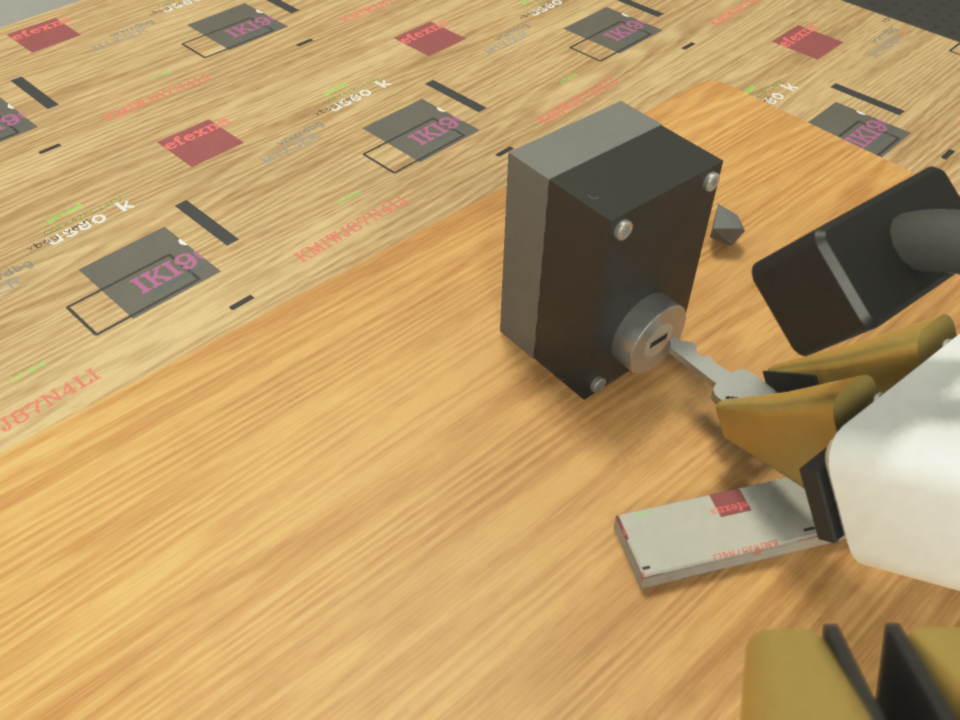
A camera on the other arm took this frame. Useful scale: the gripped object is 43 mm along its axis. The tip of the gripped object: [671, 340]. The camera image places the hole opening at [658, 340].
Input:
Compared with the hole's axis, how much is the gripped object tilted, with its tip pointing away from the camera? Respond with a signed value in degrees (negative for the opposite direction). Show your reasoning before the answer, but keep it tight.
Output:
Tip at [671, 340]
30 mm back along its center line: [737, 391]
If it were straight, that would be at [737, 388]
The difference has a component of 1.1 px away from the camera
At about 0.96 px/mm, that's 1.1 / 0.96 = 1.1 mm
Its rear end leans asin(1.1 / 30) = 2° that way, so its tip points towards the camera
Answer: -2

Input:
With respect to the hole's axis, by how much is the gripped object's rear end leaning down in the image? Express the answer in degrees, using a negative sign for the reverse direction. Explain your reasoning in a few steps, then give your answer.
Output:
Tip at [671, 340]
30 mm back along its center line: [737, 391]
If it were straight, that would be at [737, 388]
The difference has a component of 2.2 px down in the image
At about 2.97 px/mm, that's 2.2 / 2.97 = 0.7 mm
Its rear end leans asin(0.7 / 30) = 1° that way, so its tip points up in the image
Answer: 1

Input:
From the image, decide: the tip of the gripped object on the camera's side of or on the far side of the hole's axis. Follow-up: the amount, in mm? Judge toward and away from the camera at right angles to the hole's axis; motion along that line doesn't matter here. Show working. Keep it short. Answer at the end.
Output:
Tip at [671, 340], hole at [658, 340]
Gap along the axis ≈ 2.8 mm
Pushed straight in, it lands at [665, 335]
Its miss has a component of 2.8 px away from the camera
Scale that way ≈ 1.15 px/mm
Offset = 2.8 / 1.15 = 2.4 mm
Answer: 2.4 mm to the far side
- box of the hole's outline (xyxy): [649, 332, 667, 349]
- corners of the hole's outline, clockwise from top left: [650, 343], [667, 332], [666, 338], [649, 349]
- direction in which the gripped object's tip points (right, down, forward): [-0.64, -0.59, 0.49]
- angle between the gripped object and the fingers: 38°
